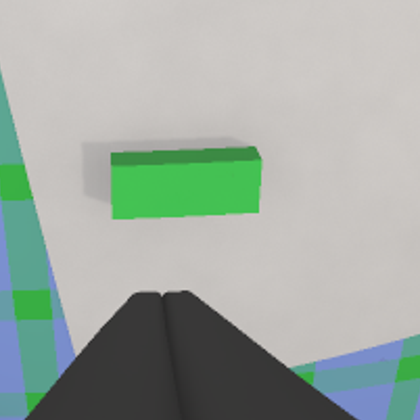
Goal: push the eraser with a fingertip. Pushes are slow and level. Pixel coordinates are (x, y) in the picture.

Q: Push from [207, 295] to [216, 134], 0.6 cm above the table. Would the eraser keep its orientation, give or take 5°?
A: No

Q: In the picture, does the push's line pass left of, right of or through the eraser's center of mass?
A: Right of it

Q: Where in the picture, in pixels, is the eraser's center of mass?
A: [185, 183]
